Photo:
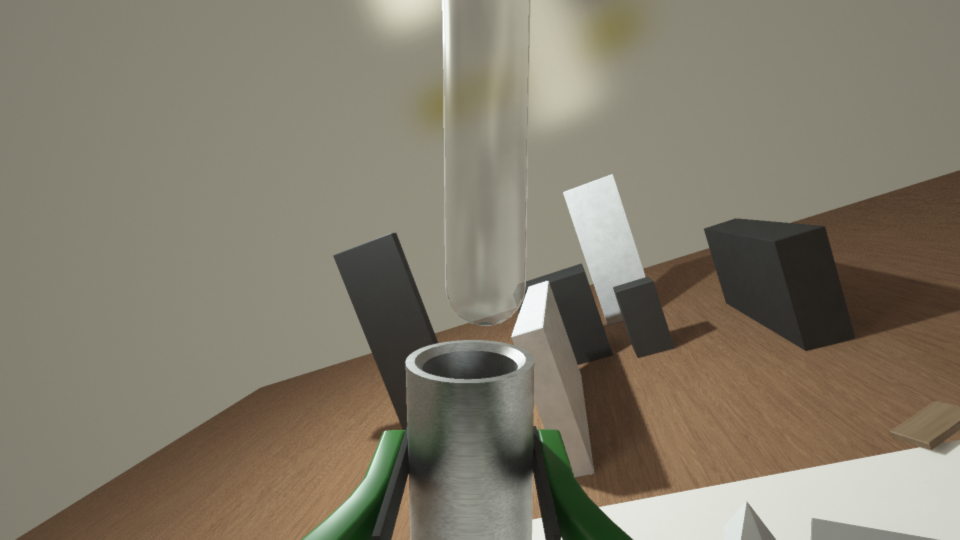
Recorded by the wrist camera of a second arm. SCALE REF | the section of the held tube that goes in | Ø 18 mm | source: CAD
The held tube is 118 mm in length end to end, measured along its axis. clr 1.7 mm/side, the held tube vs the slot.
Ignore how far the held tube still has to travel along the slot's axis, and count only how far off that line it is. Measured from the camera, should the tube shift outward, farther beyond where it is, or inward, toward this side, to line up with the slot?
Inward
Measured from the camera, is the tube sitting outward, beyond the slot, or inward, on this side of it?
Outward
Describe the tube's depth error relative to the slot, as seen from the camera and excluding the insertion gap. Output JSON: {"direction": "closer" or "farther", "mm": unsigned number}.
{"direction": "farther", "mm": 1.6}
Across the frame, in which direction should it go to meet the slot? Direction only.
left
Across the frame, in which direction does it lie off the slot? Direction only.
right
